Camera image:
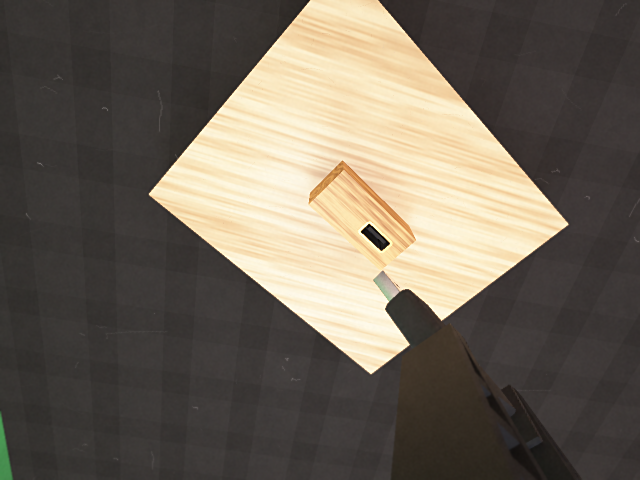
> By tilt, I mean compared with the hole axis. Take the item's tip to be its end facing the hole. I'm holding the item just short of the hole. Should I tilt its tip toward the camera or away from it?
Away from the camera.
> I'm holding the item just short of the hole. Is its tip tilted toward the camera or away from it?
Toward the camera.
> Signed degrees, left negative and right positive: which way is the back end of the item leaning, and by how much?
+17°
